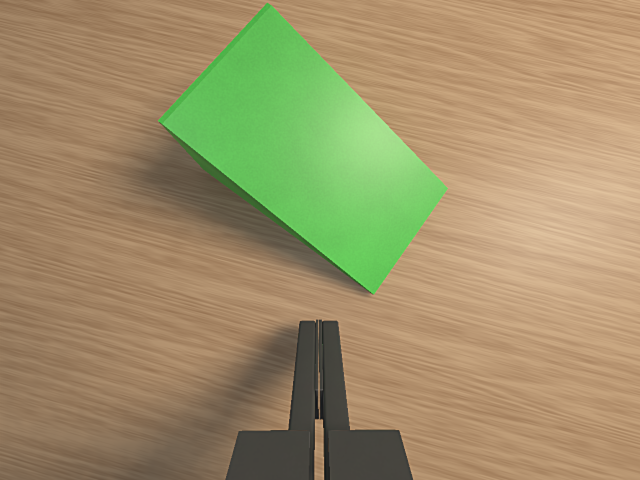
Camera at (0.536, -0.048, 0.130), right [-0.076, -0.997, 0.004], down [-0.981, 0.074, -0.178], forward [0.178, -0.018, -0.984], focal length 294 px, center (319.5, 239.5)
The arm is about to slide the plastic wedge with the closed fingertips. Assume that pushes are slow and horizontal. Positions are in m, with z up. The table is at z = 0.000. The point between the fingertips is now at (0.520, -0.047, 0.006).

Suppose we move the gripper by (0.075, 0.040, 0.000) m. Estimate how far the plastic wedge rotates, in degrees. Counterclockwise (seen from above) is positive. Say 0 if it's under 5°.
-11
